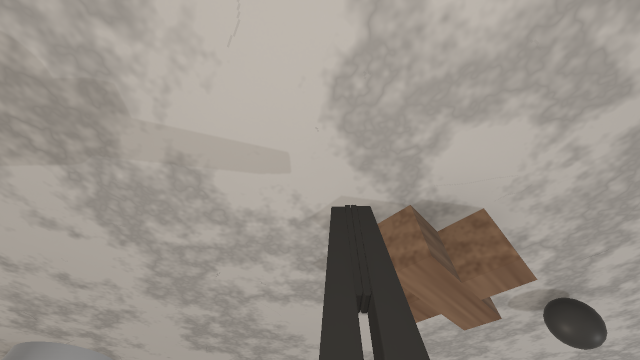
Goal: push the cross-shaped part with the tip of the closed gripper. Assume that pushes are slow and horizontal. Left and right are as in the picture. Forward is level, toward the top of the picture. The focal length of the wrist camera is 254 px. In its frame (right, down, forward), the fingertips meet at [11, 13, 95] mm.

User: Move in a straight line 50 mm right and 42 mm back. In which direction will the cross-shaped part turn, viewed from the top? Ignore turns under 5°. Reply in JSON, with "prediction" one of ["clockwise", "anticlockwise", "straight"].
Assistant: {"prediction": "clockwise"}

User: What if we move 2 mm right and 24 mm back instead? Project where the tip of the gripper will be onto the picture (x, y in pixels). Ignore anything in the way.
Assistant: [350, 254]

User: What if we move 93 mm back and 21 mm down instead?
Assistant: [336, 291]

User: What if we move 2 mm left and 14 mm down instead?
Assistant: [341, 191]

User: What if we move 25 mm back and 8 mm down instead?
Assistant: [344, 241]

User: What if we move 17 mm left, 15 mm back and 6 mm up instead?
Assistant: [305, 254]
